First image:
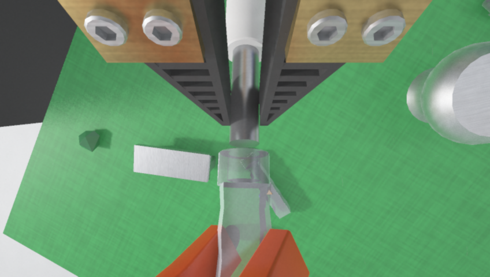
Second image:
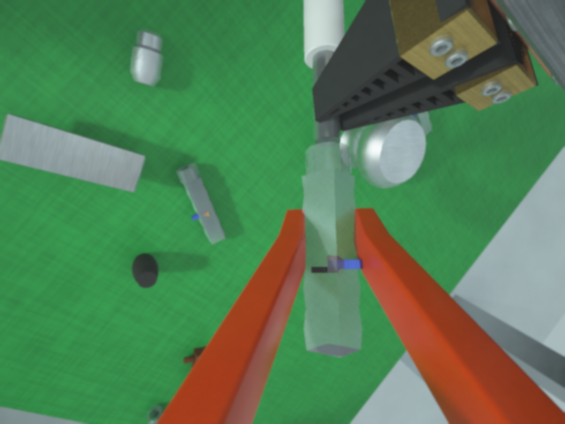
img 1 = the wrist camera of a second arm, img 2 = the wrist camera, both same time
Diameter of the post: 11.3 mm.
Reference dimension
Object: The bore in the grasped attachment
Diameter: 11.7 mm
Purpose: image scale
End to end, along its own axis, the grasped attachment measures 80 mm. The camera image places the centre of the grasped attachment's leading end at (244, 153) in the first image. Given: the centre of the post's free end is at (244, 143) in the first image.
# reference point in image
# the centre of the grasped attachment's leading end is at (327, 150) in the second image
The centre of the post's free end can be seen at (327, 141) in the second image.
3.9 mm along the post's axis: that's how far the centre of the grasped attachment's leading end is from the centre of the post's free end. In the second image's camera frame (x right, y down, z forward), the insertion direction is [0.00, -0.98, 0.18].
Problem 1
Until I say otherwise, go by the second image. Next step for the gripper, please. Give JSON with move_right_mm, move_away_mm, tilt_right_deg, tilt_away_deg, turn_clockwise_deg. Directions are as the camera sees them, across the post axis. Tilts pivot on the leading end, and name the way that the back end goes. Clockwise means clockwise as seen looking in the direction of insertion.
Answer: {"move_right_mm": 0.0, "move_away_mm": 0.0, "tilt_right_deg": 0, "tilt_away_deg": 0, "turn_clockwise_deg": 0}
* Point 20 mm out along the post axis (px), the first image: (243, 198)
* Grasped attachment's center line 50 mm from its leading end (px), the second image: (331, 269)
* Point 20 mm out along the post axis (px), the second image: (328, 187)
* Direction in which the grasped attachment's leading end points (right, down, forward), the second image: [0.00, -0.98, 0.18]
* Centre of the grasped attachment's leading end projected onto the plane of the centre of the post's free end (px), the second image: (327, 141)
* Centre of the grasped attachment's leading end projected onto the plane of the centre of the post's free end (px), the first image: (244, 143)
